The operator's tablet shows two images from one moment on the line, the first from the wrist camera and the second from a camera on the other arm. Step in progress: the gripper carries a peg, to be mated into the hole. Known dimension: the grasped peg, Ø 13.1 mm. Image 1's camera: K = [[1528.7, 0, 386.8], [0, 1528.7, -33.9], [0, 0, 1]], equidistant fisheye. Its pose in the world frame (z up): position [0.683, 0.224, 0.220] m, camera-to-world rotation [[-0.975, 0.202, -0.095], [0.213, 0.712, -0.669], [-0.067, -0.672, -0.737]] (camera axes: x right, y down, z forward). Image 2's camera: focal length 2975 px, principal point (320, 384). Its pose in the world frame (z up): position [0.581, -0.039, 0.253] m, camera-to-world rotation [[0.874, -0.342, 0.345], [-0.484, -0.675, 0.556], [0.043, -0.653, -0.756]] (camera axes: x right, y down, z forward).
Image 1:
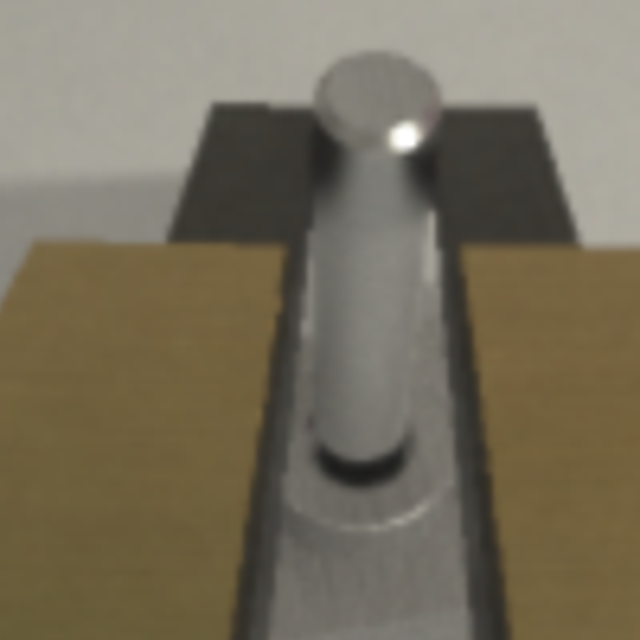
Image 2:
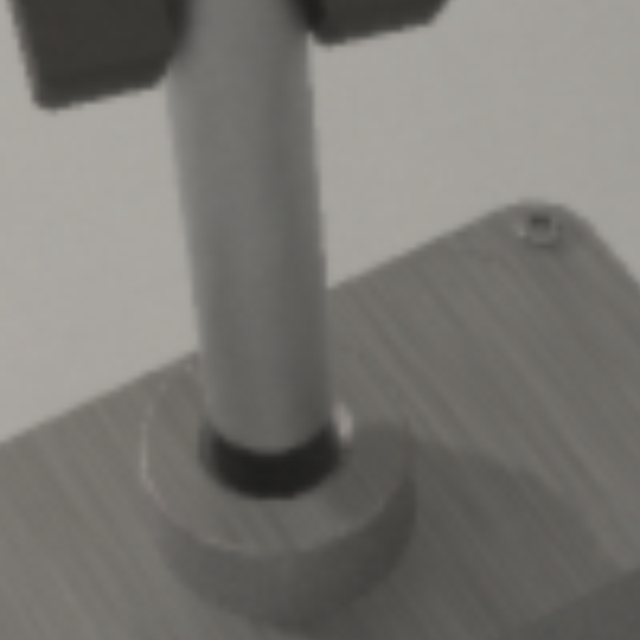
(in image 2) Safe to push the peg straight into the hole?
Yes. It's lined up and straight, so push it straight in.
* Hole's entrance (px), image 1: (359, 441)
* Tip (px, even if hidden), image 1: (360, 423)
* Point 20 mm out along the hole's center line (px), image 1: (364, 375)
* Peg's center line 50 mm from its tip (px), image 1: (370, 225)
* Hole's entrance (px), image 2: (275, 439)
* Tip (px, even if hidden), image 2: (272, 407)
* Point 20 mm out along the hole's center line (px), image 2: (260, 317)
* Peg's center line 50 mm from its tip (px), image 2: (235, 63)
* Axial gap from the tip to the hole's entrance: 6 mm
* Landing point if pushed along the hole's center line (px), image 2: (276, 440)
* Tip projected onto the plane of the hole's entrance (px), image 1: (359, 440)
